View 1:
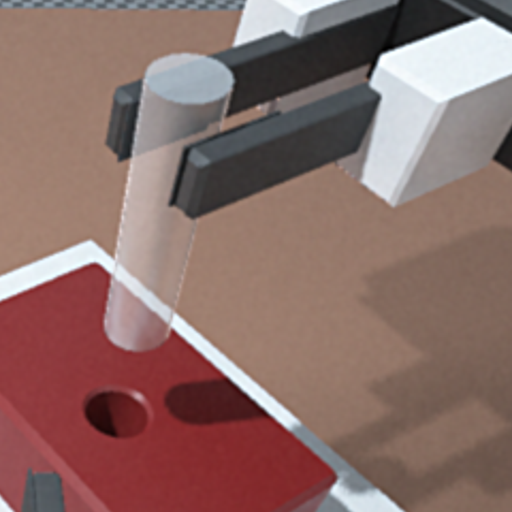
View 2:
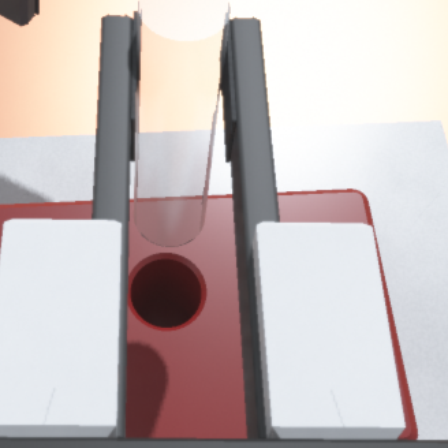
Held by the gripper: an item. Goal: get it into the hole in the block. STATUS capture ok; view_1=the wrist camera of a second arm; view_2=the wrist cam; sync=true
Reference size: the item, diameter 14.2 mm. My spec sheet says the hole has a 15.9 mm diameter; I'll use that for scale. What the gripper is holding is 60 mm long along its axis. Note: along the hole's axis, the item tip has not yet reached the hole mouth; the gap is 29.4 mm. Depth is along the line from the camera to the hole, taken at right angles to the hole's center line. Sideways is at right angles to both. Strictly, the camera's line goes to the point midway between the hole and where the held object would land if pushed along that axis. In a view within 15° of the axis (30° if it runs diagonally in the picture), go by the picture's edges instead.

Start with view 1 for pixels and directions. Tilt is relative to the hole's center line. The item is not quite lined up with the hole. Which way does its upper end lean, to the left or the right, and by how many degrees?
To the left, 4°

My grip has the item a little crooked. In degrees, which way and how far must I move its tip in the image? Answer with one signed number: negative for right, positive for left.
4°

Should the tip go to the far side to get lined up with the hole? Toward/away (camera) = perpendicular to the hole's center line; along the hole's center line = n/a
yes

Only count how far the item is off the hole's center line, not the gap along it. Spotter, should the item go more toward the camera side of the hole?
No
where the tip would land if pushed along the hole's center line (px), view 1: [107, 417]
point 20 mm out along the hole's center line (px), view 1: [137, 354]
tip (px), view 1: [136, 330]
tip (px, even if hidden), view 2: [169, 218]

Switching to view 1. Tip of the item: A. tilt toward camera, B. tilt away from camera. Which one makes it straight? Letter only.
A
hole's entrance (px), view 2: [166, 290]

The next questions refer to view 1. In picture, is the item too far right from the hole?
No
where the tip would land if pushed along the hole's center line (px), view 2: [163, 275]
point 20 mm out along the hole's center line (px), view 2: [169, 254]
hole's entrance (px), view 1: [117, 411]
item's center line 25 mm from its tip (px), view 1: [154, 242]
